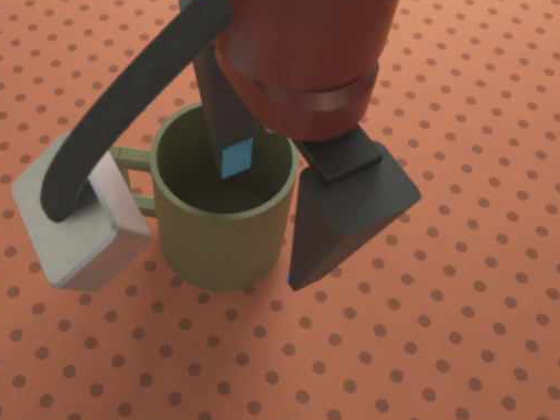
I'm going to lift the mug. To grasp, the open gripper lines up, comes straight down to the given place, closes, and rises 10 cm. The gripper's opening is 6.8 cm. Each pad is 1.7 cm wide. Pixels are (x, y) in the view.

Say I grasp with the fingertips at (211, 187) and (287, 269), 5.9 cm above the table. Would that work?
Yes.
